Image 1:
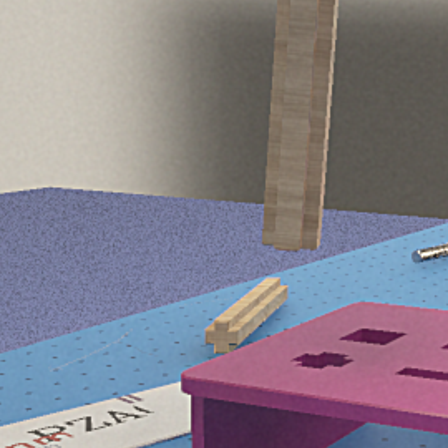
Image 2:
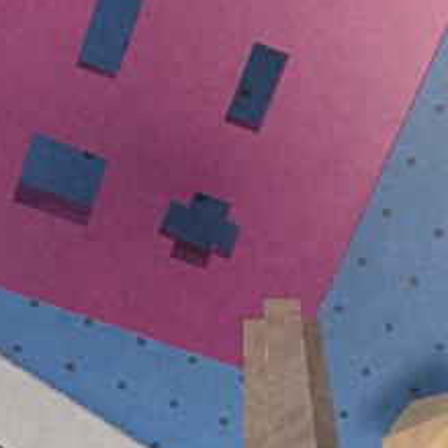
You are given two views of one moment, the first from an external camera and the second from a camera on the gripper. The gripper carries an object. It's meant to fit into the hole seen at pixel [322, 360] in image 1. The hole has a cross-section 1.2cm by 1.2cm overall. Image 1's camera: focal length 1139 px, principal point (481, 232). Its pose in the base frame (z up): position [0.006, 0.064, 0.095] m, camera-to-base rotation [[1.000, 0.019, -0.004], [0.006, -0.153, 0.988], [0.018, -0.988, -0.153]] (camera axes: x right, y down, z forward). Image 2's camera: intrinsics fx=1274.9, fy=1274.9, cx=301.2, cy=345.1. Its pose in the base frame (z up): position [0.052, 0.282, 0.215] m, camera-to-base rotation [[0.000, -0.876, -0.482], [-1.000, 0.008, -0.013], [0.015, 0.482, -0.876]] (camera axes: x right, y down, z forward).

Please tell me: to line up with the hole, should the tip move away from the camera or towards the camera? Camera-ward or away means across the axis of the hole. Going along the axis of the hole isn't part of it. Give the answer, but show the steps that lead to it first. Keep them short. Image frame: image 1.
Image 1: tip at (291, 246), hole at (322, 360)
Image 2: tip at (281, 333), hole at (200, 230)
Let g be the gap along the axis, d the offset away from image 1's camera, and s the offset to the right in image 1
s ≈ -6.2 mm
In image 1 it looks 22.2 mm out along the axis: 0.96 g + 0.26 d = 22.2
In image 2 it looks 13.1 mm across the axis (right is positive): -0.95 d - 0.31 s = 13.1
Solving: g = 26.3 mm, d = -11.8 mm
Answer: away
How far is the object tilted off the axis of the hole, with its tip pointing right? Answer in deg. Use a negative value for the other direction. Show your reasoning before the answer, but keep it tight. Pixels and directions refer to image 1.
Tip at (291, 246)
30 mm back along its center line: (301, 91)
If it were straight, that would be at (289, 91)
The difference has a component of 12.0 px right
At about 5.32 px/mm, that's 12.0 / 5.32 = 2.3 mm
Its rear end leans asin(2.3 / 30) = 4° that way, so its tip points left
Answer: -4
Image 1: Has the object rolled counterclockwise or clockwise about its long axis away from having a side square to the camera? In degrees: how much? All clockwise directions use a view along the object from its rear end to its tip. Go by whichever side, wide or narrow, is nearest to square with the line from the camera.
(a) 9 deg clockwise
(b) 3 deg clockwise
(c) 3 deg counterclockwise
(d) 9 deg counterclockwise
a
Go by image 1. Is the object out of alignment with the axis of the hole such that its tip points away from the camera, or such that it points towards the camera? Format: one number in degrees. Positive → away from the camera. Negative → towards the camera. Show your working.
If it were straight, the object would be seen about 80° from end-on
It's seen about 78° from end-on
Its rear end leans 80 - 78 = 2° towards the camera, so its tip points away from the camera
Answer: +2
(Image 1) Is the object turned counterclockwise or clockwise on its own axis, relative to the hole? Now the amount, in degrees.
22 deg counterclockwise
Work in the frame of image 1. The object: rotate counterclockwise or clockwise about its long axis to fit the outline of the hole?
clockwise
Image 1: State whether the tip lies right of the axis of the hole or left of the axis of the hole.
left
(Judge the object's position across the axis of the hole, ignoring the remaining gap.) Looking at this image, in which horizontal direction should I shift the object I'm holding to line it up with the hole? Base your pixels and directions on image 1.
To the right.
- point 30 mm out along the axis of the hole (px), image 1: (322, 218)
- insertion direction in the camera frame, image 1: [-0.02, 0.99, 0.15]
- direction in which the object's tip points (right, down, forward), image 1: [-0.10, 0.98, 0.18]
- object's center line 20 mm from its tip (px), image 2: (286, 397)
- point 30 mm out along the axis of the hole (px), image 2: (188, 319)
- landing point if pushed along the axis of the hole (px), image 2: (281, 254)
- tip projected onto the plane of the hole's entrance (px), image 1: (292, 376)
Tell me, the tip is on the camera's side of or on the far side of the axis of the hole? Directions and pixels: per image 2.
far side
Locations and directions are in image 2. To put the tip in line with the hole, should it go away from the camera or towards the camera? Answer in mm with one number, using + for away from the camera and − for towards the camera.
-3.2
